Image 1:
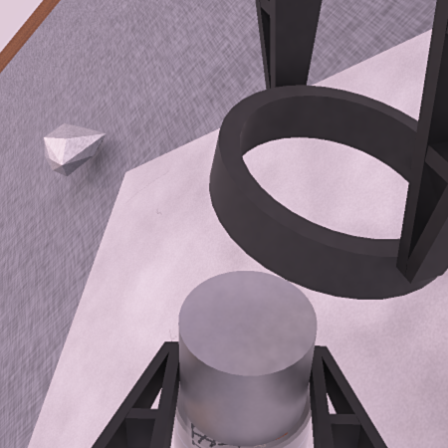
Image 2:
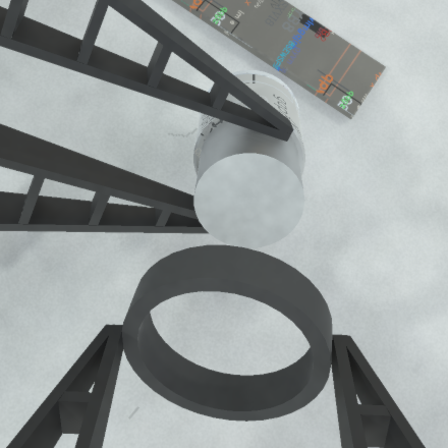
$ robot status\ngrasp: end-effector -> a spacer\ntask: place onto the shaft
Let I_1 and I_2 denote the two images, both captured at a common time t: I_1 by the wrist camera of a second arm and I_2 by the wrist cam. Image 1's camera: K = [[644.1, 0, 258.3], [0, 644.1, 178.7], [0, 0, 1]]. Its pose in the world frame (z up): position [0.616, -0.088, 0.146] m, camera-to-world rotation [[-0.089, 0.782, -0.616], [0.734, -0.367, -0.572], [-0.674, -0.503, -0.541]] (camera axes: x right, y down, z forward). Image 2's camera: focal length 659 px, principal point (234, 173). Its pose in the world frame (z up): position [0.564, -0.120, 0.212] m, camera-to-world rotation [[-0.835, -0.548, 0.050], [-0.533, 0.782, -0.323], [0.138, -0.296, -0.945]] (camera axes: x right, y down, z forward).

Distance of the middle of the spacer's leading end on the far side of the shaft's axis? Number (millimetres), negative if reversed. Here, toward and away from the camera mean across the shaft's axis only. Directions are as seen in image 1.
3
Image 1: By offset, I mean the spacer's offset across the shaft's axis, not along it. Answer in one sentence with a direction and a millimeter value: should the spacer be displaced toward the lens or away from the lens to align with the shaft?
It should be displaced 3 mm toward the lens.
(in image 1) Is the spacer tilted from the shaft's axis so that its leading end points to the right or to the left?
Left
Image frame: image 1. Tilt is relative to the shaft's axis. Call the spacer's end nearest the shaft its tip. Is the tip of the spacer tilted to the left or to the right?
The tip is tilted to the left.
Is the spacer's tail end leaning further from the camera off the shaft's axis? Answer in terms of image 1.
No
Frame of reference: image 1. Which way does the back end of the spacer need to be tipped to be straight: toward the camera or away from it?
The back end needs to be tipped away from the camera.
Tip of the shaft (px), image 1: (248, 318)
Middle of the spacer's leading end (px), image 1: (332, 202)
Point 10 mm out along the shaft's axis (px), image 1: (250, 277)
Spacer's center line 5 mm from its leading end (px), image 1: (341, 178)
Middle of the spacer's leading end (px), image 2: (231, 320)
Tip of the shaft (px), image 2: (249, 202)
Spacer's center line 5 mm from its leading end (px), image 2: (227, 339)
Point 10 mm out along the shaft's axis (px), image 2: (249, 227)
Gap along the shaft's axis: 25 mm
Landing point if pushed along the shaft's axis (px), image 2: (234, 246)
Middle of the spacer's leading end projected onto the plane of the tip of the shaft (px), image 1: (315, 313)
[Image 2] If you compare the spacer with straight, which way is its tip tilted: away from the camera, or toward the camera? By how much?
Toward the camera, 7 degrees
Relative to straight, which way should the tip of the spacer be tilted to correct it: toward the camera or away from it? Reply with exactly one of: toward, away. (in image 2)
away
